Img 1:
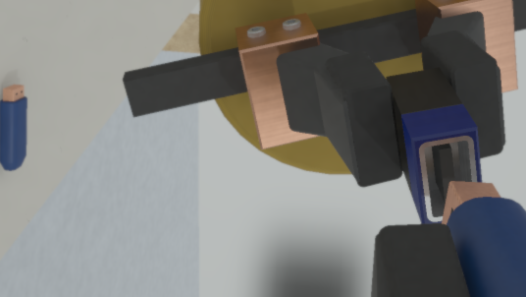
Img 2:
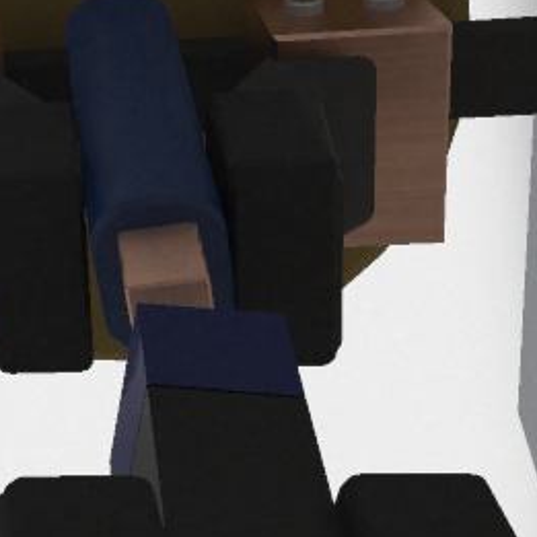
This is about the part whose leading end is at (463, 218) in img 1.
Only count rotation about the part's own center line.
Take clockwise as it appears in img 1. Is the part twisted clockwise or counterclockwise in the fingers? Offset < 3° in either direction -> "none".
Clockwise
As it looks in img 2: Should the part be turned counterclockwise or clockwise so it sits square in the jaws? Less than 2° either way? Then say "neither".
Clockwise
